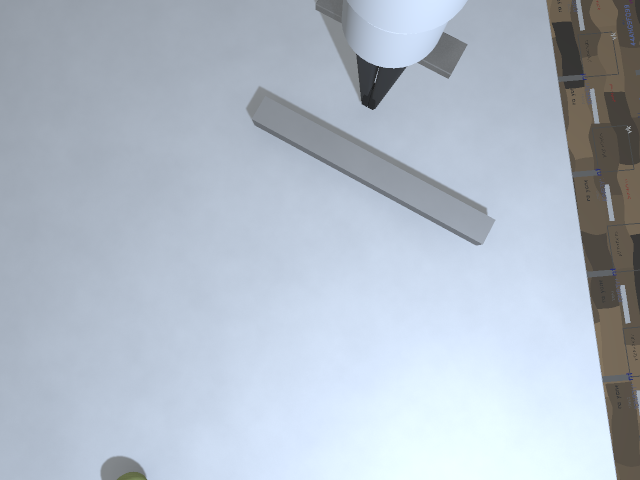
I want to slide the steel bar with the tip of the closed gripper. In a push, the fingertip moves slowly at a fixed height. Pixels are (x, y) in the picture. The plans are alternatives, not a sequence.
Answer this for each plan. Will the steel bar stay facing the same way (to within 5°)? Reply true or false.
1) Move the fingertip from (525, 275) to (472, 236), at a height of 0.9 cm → true
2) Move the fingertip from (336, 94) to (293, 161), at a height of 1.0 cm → false
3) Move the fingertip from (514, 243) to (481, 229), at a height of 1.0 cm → true
